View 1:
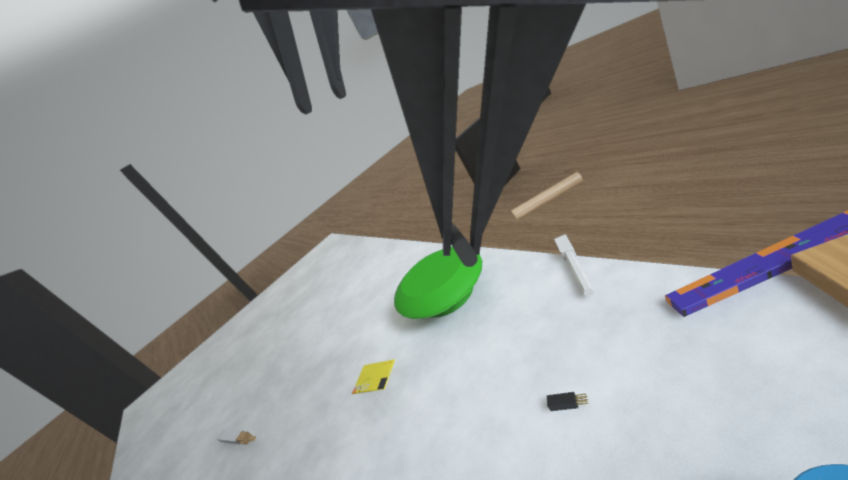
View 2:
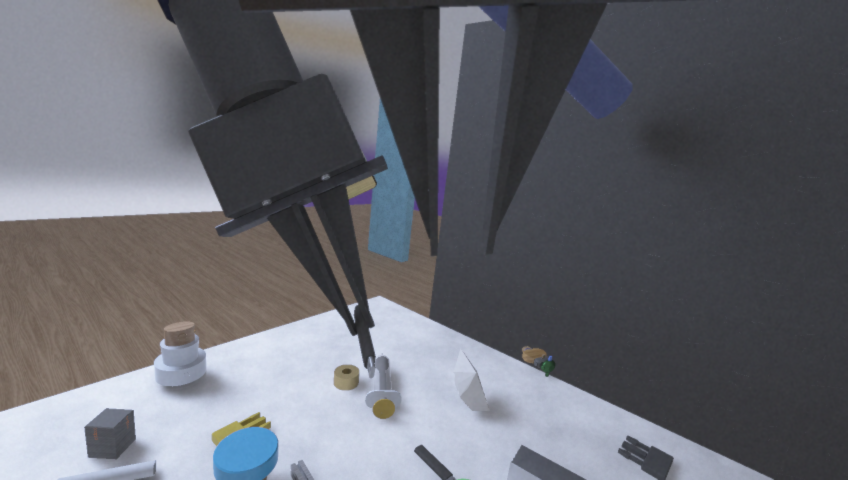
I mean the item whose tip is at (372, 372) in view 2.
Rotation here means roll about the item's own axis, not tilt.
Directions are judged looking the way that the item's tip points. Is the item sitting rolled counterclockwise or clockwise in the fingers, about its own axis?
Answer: Counterclockwise

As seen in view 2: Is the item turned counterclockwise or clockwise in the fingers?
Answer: Clockwise

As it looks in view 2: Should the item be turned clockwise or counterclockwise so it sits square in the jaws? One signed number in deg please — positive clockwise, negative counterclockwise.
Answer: -30

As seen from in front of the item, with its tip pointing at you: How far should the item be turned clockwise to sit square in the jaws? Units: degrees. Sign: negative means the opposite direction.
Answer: -30

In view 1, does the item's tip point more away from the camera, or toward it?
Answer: Away

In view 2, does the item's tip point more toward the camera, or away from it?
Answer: Toward
